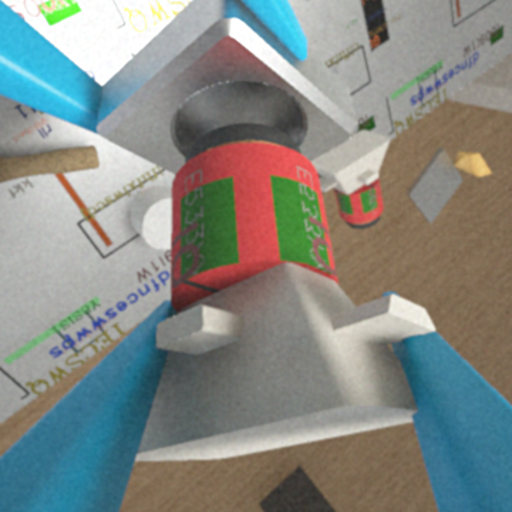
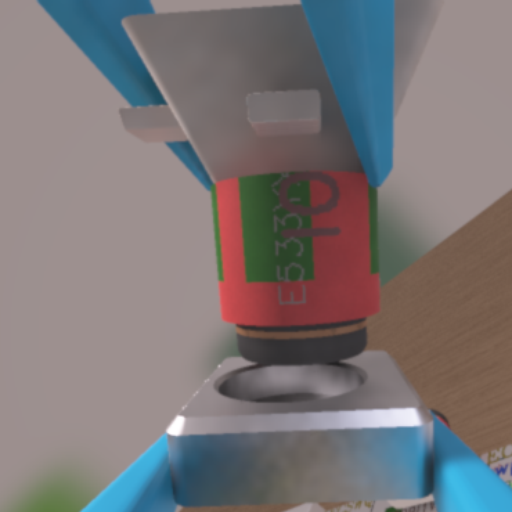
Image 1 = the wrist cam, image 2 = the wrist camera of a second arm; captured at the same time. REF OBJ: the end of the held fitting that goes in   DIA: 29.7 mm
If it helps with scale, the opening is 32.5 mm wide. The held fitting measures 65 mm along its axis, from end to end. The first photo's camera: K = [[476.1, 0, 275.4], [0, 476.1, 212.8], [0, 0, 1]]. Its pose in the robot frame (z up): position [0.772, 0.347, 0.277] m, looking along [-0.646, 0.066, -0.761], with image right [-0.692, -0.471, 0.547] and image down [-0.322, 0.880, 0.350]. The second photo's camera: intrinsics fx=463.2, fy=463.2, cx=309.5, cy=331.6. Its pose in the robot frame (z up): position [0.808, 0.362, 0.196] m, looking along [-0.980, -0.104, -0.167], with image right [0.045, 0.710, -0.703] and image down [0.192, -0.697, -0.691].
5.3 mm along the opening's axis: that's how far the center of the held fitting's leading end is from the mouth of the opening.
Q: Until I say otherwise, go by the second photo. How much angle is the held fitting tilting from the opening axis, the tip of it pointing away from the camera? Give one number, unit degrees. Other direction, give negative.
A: 0.0

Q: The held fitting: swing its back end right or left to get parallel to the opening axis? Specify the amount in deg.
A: 0.0°

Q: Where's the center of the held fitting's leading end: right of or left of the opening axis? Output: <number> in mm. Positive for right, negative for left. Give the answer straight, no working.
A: +3.1

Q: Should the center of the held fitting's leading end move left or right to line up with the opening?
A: left

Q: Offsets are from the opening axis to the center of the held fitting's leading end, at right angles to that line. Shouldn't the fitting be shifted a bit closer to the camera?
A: Yes

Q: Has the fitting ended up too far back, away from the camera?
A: Yes
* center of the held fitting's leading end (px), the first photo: (243, 160)
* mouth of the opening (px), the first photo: (240, 132)
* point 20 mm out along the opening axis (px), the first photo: (245, 199)
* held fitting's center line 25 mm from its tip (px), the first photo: (251, 248)
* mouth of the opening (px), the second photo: (291, 377)
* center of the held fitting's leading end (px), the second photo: (303, 350)
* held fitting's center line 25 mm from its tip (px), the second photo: (297, 240)
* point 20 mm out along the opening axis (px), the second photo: (285, 289)
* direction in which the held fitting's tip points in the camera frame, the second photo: [0.05, 0.98, 0.18]
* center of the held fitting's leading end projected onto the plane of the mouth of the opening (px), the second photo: (304, 372)
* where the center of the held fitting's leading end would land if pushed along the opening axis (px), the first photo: (242, 144)
